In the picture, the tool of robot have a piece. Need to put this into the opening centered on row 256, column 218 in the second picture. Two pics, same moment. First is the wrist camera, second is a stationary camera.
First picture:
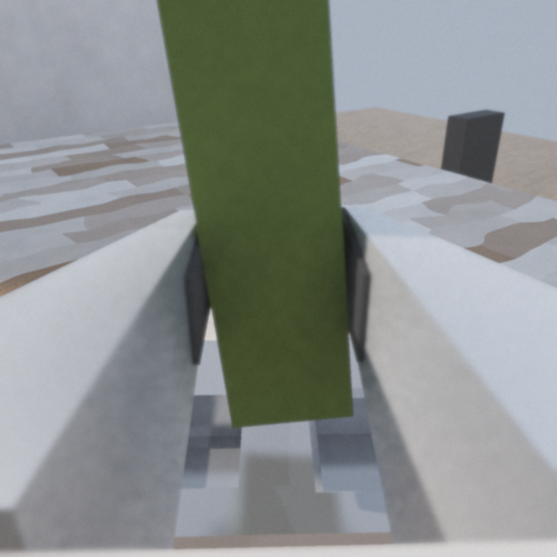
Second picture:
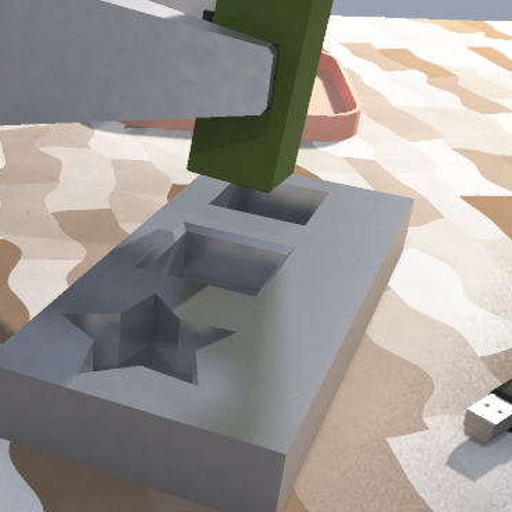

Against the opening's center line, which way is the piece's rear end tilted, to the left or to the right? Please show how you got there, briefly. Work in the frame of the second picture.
Tip at (241, 173)
30 mm back along its center line: (261, 73)
If it were straight, that would be at (252, 73)
The difference has a component of 8.8 px to the right
At about 3.5 px/mm, that's 8.8 / 3.5 = 2.5 mm
Its rear end leans asin(2.5 / 30) = 5° that way, so its tip points to the left
=> Right
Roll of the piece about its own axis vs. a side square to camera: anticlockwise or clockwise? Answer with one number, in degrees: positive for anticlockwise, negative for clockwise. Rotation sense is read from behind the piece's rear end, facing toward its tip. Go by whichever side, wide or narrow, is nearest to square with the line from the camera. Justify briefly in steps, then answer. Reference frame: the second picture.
Across its tip, its midline runs from (203, 162) to (279, 183)
Square to the camera, that would run from (200, 165) to (281, 181)
So it's rolled about 15° clockwise
=> -15
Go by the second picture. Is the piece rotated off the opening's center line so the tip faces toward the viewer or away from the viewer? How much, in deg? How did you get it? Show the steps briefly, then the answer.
If it were straight, the piece would be seen about 70° from end-on
It's seen about 74° from end-on
Its rear end leans 74 - 70 = 4° away from the viewer, so its tip points toward the viewer
=> Toward, 4°
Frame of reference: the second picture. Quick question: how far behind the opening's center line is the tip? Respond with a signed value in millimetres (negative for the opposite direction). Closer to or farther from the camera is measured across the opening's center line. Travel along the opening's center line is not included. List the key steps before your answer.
The second picture: tip at (241, 173), opening at (218, 256)
The first picture: tip at (290, 388), opening at (380, 433)
Let g be the gap along the axis, d the offset away from the second picture's camera, and s the offset to the right in the second picture
s ≈ 3.8 mm
In the second picture it looks 25.8 mm out along the axis: 0.9 g + 0.43 d = 25.8
In the first picture it looks -21.7 mm across the axis (right is positive): -0.85 d - 0.53 s = -21.7
Solving: g = 17.6 mm, d = 23.2 mm
=> +23.2
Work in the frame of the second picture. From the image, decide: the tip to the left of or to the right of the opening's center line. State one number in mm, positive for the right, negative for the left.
+3.8
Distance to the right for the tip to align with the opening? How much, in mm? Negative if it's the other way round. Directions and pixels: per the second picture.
-3.8
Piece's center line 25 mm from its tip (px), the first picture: (279, 293)
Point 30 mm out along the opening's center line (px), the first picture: (391, 335)
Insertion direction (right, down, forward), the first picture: [0.01, 0.89, 0.46]
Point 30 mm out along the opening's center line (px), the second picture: (229, 158)
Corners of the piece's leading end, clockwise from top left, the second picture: (189, 171), (216, 155), (290, 174), (268, 193)
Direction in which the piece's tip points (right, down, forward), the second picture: [-0.16, 0.88, 0.44]
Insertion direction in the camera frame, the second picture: [-0.07, 0.86, 0.51]
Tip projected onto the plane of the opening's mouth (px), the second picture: (234, 226)
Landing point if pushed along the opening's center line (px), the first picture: (290, 443)
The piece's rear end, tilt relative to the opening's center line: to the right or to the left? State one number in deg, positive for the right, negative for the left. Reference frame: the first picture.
-6
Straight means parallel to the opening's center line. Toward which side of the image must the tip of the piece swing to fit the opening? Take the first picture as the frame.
Left
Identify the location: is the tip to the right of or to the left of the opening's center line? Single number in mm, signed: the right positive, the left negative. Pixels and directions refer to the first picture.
-22.5
